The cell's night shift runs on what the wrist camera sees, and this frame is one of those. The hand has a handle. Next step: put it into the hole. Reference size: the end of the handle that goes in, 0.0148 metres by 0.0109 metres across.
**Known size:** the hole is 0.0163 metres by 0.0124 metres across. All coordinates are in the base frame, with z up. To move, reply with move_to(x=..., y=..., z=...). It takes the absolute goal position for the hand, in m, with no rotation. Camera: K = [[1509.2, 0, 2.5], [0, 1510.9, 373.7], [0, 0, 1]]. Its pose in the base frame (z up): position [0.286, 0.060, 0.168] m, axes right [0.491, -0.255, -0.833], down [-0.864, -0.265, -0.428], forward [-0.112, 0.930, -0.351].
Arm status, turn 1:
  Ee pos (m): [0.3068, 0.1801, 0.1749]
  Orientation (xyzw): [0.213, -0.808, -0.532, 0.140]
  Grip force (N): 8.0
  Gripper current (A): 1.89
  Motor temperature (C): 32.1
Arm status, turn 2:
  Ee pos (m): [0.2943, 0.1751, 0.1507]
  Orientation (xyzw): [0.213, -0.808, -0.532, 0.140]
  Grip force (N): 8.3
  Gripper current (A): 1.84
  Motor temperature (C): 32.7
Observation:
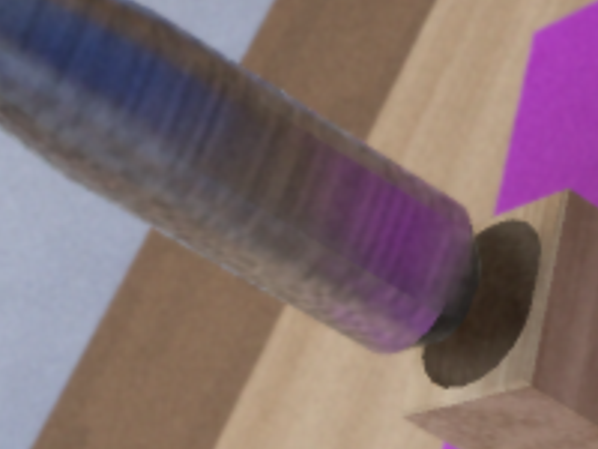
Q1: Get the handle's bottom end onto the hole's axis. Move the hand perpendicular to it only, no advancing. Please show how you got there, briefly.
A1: Now at [0.2943, 0.1751, 0.1507]
Move by [0.0008, -0.0019, 0.0000]
x: 0.2943 + 0.0008 = 0.2951
y: 0.1751 - 0.0019 = 0.1732
z: 0.1507 + 0.0000 = 0.1507
So: move_to(x=0.2951, y=0.1732, z=0.1507)
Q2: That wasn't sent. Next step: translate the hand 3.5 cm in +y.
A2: move_to(x=0.2943, y=0.2101, z=0.1507)
